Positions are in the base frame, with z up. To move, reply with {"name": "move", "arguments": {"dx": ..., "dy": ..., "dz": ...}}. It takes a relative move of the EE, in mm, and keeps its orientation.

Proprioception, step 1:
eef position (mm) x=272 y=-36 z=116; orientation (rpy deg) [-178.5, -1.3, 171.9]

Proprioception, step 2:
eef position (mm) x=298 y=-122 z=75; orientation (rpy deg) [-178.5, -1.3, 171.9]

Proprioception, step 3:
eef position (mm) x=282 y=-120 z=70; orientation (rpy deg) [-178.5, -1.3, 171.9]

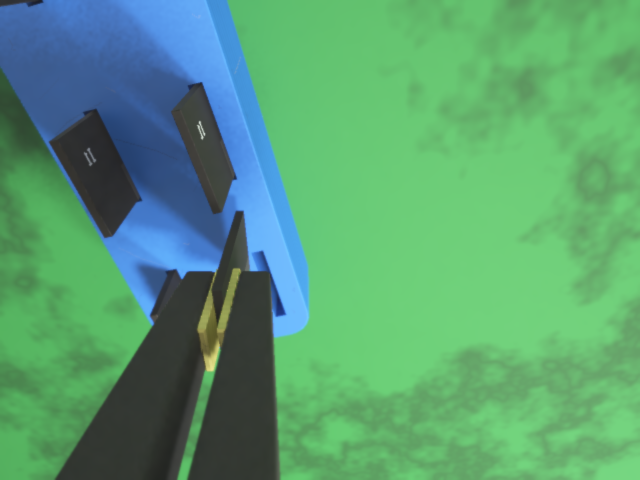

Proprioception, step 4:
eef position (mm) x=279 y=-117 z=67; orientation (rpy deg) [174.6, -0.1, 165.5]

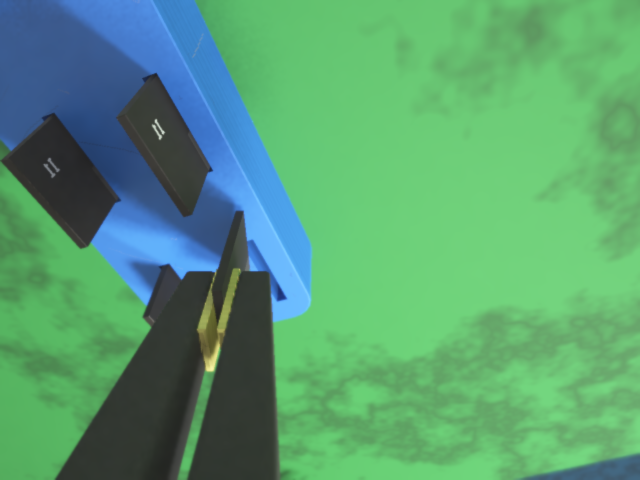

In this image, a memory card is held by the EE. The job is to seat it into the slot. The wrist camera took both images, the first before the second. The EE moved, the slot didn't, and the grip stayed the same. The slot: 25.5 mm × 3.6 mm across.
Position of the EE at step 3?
x=282 y=-120 z=70
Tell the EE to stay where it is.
{"name": "move", "arguments": {"dx": 0, "dy": 0, "dz": 0}}
